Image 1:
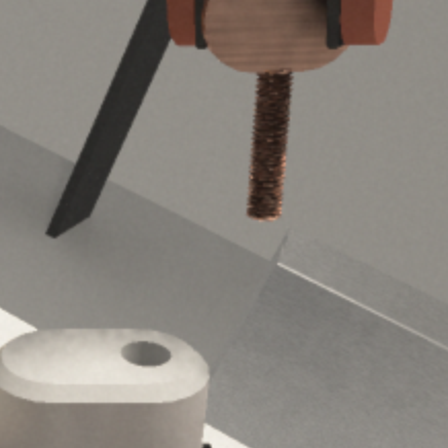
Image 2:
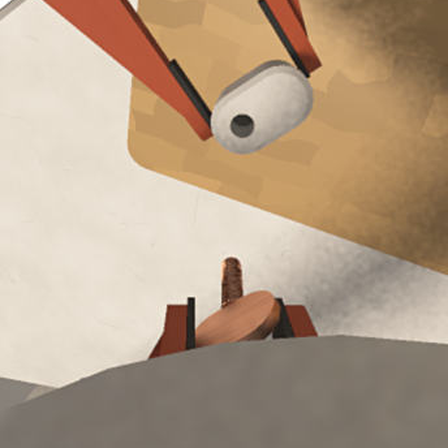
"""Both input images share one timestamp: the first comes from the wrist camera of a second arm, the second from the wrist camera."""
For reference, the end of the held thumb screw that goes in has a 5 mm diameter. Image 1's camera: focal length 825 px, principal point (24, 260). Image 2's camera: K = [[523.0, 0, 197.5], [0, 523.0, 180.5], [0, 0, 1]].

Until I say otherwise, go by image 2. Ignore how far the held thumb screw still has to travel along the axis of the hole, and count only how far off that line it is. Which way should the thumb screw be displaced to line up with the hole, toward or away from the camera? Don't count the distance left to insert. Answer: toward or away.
toward
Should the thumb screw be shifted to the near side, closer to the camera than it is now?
Yes
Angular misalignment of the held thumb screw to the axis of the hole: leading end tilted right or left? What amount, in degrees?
left, 2 deg
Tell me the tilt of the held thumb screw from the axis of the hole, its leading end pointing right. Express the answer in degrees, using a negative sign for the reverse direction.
-2
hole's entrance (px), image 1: (145, 353)
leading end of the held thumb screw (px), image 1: (263, 215)
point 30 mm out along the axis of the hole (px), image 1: (163, 98)
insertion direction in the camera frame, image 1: [0.00, 0.91, 0.40]
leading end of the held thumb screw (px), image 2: (231, 265)
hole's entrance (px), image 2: (242, 125)
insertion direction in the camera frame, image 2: [0.09, -0.29, 0.95]
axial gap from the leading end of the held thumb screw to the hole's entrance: 7 mm
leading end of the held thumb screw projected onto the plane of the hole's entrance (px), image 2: (232, 253)
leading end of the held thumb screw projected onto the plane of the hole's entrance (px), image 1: (257, 262)
